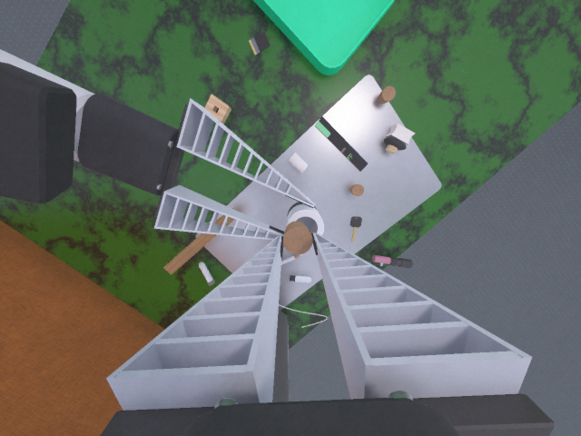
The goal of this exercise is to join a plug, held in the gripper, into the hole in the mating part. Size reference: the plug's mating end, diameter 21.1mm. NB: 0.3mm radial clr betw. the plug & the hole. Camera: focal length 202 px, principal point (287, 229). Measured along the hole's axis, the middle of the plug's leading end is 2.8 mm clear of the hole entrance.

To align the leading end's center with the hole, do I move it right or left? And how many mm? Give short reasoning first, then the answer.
Leading end at (296, 230), hole at (305, 228)
Gap along the axis ≈ 2.8 mm
Pushed straight in, it lands at (295, 229)
Its miss has a component of 9.4 px left
Scale that way ≈ 1.14 px/mm
Offset = 9.4 / 1.14 = 8.2 mm
Answer: Right, 8.2 mm
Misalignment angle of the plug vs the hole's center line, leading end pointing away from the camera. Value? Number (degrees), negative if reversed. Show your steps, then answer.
If it were straight, the plug would be seen about 19° from end-on
It's seen about 19° from end-on
Its back end leans 19 - 19 = 0°
Answer: 0
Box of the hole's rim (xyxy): [292, 216, 317, 240]
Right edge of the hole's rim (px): (317, 226)
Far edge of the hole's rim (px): (306, 240)
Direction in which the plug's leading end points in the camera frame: [-0.02, -0.31, 0.95]
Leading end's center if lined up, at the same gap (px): (305, 229)
